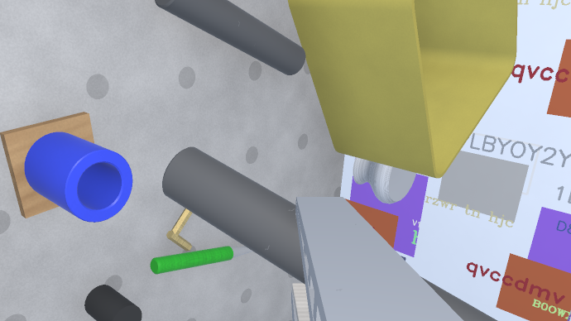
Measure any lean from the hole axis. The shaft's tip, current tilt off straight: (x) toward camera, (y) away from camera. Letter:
x
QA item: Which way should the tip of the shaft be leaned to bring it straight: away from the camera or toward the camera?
The tip should be leaned 19.4° away from the camera.
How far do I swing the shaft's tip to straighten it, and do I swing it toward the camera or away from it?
19.4°, away from the camera
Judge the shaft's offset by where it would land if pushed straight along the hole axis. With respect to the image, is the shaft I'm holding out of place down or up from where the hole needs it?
up
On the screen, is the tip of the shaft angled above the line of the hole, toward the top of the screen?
Yes
